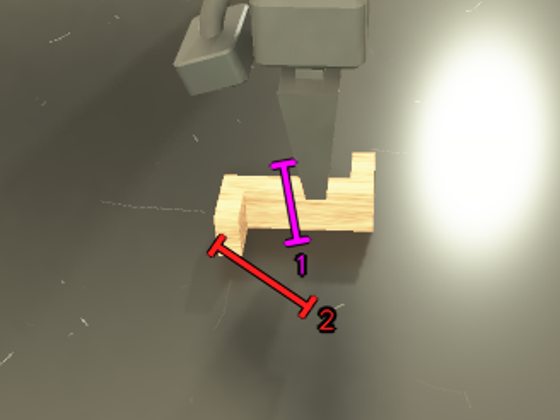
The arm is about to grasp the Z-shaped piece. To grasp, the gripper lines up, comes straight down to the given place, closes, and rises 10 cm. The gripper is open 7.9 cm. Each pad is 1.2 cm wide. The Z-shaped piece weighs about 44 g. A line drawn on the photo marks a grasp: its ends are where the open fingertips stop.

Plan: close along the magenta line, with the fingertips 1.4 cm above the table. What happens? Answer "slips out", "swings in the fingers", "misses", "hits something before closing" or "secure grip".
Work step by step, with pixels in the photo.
Open fingertips: (283, 164) and (297, 241)
Way in: clear.
The fingers overlap it by 1.8 cm from their tips.
Width at the pads: 1.7 cm
Once gripped, the pads press on it head-on.
Weight: about 44 g
Center of mass: (298, 203), 0.5 cm horizontally from the middle of where it's gripped
The pads can hold that.
Answer: secure grip
